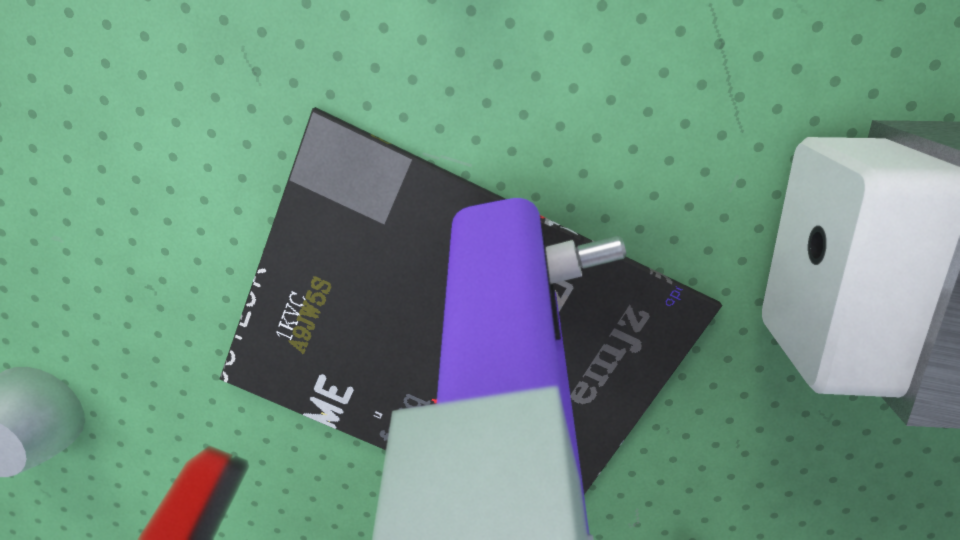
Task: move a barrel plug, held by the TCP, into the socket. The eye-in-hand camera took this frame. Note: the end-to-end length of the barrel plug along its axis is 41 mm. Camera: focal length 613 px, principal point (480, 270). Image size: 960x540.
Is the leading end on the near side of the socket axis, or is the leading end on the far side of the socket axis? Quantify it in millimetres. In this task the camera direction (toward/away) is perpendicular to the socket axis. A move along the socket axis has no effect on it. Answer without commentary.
3 mm to the far side
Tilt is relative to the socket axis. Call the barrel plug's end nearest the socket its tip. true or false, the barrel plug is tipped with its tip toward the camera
true
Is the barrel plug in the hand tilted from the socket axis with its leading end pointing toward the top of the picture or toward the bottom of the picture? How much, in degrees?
16° up
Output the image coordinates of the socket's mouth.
(816, 245)
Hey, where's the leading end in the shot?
(624, 246)
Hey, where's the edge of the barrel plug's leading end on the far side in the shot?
(624, 245)
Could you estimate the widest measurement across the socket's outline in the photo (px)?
27
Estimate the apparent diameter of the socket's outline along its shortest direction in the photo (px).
13
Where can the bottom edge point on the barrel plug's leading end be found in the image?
(626, 254)
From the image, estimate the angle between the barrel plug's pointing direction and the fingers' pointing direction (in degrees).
90
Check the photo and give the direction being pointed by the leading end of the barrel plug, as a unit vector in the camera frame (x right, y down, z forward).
[0.95, -0.24, -0.21]
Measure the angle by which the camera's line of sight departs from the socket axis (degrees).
66
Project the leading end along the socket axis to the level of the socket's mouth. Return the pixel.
(810, 252)
